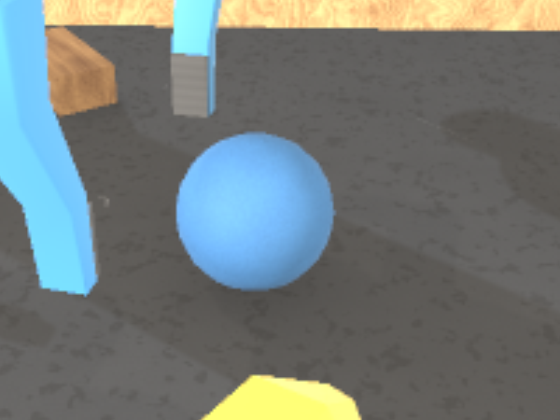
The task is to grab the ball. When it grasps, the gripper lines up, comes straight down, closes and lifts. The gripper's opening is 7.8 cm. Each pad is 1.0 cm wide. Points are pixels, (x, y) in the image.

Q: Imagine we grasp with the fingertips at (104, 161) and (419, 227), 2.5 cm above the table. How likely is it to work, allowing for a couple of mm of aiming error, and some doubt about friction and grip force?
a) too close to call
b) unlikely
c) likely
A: a
